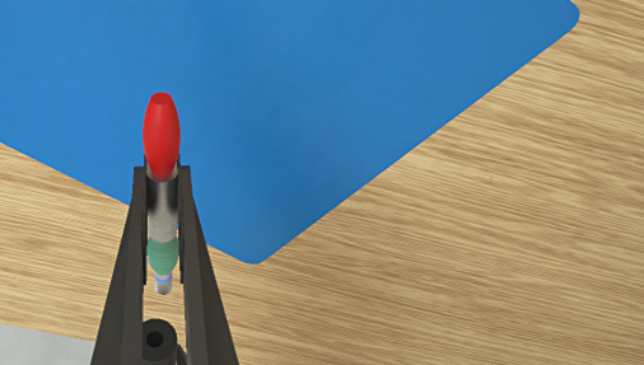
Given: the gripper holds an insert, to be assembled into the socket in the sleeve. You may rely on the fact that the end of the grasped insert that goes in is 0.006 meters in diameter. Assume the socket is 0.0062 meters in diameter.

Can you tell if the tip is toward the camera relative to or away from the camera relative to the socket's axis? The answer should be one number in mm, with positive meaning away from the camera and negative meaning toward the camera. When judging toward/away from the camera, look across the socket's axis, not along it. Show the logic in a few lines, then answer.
Tip at [163, 287], socket at [154, 339]
Gap along the axis ≈ 26.1 mm
Pushed straight in, it lands at [164, 331]
Its miss has a component of 7.0 px away from the camera
Scale that way ≈ 2.65 px/mm
Offset = 7.0 / 2.65 = 2.6 mm
Answer: 2.6

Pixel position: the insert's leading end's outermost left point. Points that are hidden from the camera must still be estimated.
[154, 287]

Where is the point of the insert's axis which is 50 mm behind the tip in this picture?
[162, 179]

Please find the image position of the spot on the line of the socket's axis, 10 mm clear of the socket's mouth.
[154, 323]

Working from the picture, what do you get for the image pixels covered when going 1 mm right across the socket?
2.8

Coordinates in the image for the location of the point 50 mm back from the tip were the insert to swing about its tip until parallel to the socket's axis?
[162, 179]

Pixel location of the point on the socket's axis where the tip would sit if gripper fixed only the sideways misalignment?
[153, 294]
